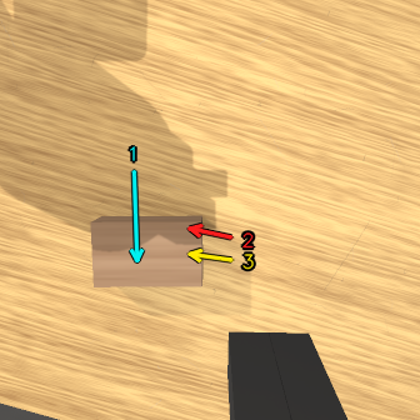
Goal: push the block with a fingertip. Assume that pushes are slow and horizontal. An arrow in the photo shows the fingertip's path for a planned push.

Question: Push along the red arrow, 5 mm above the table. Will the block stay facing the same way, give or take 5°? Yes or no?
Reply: No
